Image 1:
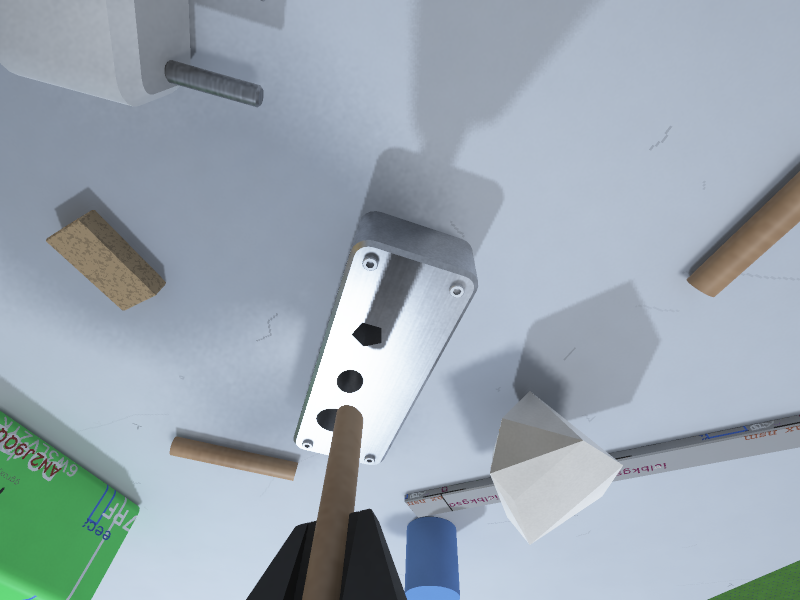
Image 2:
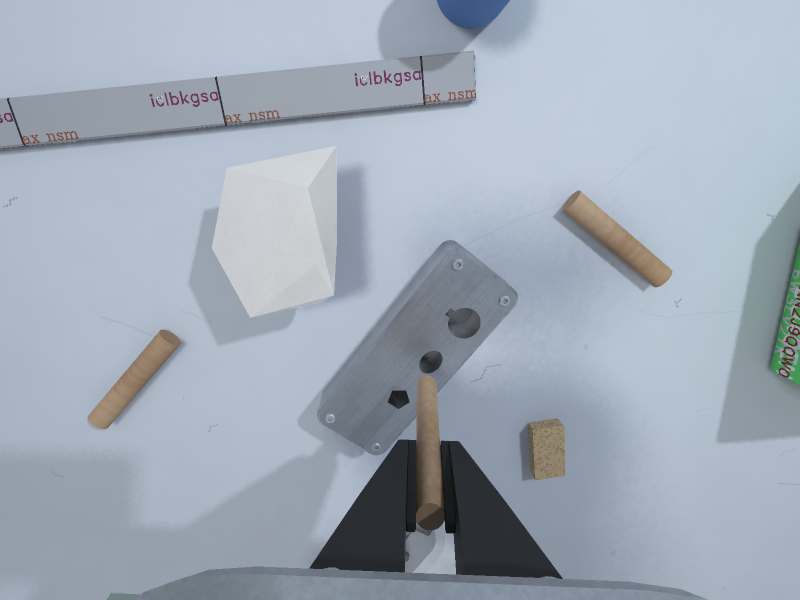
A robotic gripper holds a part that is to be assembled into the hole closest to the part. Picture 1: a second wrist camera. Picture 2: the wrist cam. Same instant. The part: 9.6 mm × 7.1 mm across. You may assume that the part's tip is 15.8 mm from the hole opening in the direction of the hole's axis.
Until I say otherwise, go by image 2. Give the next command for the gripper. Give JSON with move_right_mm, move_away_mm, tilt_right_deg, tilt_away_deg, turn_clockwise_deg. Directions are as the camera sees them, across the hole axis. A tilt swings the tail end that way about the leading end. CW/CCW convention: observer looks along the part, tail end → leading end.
{"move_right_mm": 3.6, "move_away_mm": -0.9, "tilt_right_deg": 6, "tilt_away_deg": -5, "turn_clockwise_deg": 38}
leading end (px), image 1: (350, 417)
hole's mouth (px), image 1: (349, 381)
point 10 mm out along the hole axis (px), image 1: (344, 407)
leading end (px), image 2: (426, 386)
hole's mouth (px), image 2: (430, 362)
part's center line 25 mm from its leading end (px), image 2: (428, 435)
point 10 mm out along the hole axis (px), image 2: (433, 374)
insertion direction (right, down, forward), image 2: [-0.05, -0.31, 0.95]
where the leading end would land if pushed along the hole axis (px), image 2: (422, 366)
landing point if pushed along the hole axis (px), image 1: (357, 375)
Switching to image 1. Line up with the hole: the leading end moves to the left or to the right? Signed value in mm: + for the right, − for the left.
-2.0
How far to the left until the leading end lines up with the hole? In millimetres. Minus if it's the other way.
2.0
